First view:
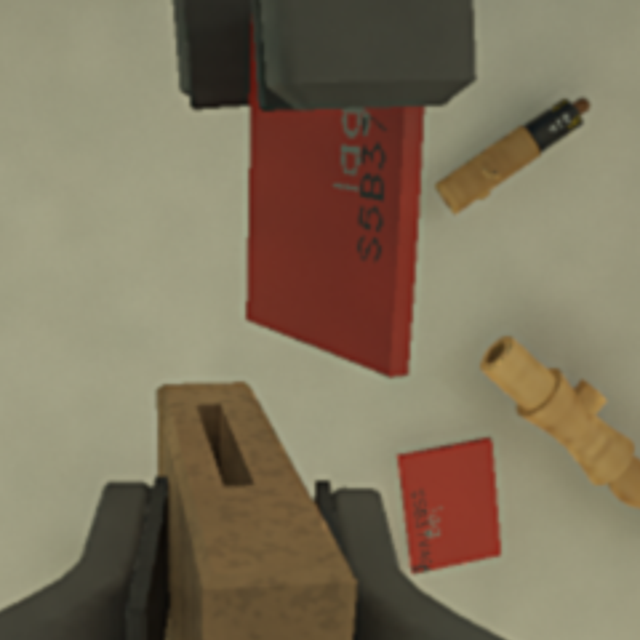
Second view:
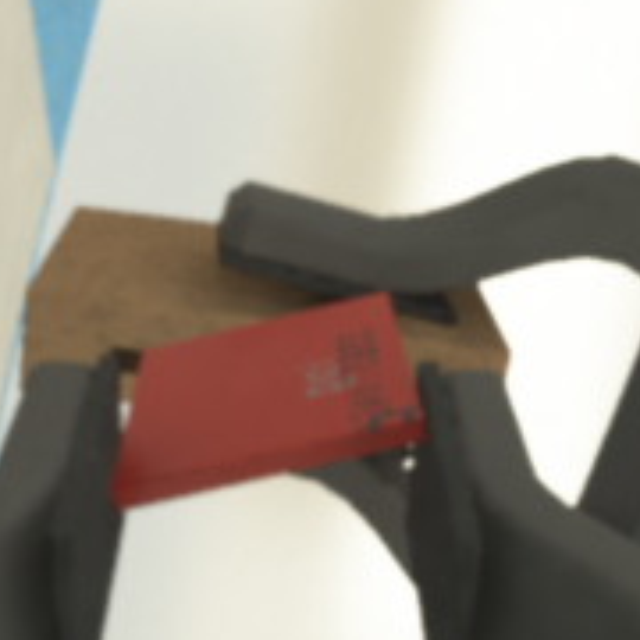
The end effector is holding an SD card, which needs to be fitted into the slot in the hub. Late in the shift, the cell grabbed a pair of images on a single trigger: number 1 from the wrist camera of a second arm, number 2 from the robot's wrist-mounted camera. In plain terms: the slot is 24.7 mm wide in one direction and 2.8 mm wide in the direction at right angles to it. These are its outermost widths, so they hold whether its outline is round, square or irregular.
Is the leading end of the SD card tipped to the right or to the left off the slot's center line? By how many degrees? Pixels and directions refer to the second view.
0°
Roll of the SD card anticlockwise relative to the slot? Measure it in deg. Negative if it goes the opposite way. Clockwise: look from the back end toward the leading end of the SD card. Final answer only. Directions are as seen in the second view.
22
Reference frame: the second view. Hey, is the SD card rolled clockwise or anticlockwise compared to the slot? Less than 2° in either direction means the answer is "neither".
anticlockwise
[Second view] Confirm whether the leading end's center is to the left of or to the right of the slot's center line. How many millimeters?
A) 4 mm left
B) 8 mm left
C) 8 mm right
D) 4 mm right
D
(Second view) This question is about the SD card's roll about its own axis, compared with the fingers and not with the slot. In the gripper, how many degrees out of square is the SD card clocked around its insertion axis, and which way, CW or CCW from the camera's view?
15° CCW
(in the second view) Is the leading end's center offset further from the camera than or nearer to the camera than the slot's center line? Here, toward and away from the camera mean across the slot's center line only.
nearer
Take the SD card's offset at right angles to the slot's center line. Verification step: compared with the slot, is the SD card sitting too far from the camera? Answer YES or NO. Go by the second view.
NO
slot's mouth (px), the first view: (222, 440)
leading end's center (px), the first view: (319, 346)
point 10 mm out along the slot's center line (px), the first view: (222, 342)
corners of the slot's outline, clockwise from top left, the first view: (195, 404), (220, 404), (255, 485), (223, 486)
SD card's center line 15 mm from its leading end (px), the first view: (326, 187)
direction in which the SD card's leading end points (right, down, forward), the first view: [-0.01, 0.90, 0.44]
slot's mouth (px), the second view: (226, 373)
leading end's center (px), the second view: (267, 330)
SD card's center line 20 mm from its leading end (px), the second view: (267, 406)
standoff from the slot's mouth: 10 mm
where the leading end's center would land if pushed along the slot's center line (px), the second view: (267, 298)
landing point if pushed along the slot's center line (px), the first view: (315, 448)
